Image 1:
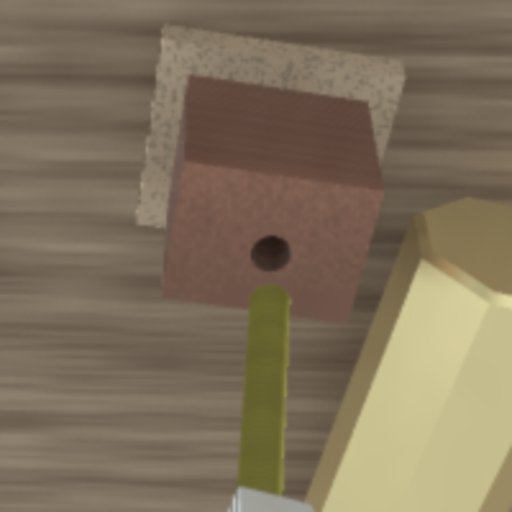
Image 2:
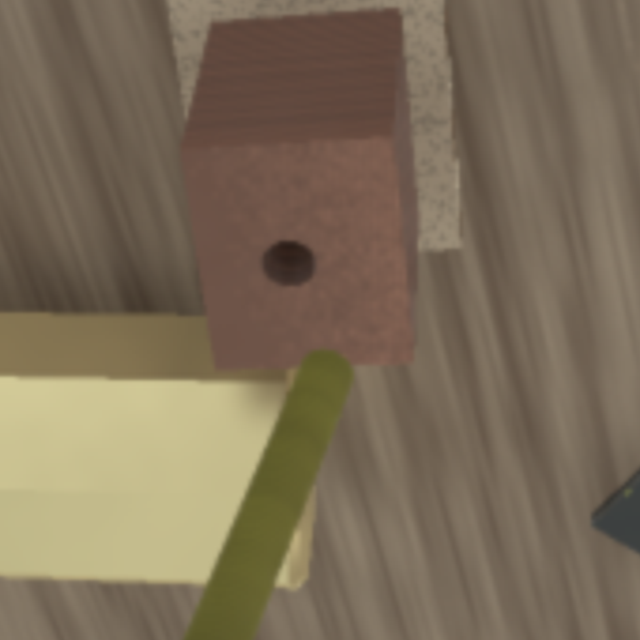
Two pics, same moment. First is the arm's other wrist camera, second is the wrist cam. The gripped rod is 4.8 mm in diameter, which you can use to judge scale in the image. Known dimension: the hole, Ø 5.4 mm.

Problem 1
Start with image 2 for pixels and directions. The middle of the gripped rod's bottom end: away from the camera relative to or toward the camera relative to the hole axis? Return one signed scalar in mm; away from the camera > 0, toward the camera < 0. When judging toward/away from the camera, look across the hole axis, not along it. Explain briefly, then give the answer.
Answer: Image 2: tip at (328, 368), hole at (289, 263)
Image 1: tip at (269, 297), hole at (271, 254)
Let g be the gap along the axis, d the offset away from image 2's camera, and s the offset to the right in image 2
s ≈ 4.7 mm
In image 2 it looks 8.6 mm out along the axis: 0.56 g + 0.83 d - 0.02 s = 8.6
In image 1 it looks -0.4 mm across the axis (right is positive): 0.9 d + 0.43 s = -0.4
Solving: g = 19.5 mm, d = -2.7 mm
Answer: -2.7
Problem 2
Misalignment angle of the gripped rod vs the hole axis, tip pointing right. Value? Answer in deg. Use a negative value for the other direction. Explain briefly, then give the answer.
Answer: Tip at (328, 368)
30 mm back along its center line: (236, 595)
If it were straight, that would be at (305, 607)
The difference has a component of 70.4 px left
At about 13.35 px/mm, that's 70.4 / 13.35 = 5.3 mm
Its tail end leans asin(5.3 / 30) = 10° that way, so its tip points right
Answer: +10
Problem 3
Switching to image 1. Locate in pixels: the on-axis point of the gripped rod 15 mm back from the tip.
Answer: (265, 385)
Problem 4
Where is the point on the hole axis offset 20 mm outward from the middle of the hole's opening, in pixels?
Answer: (275, 337)
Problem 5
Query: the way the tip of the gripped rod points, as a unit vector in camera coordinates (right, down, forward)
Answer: [0.09, -0.80, 0.59]
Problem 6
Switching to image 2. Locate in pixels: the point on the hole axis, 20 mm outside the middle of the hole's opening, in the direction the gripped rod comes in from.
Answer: (272, 388)
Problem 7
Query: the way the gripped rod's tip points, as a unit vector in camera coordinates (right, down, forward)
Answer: [0.33, -0.51, 0.79]
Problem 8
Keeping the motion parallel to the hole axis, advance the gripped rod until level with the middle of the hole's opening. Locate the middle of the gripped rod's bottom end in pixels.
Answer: (340, 246)
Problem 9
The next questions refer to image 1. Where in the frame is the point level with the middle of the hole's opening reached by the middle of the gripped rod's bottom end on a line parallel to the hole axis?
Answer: (266, 217)
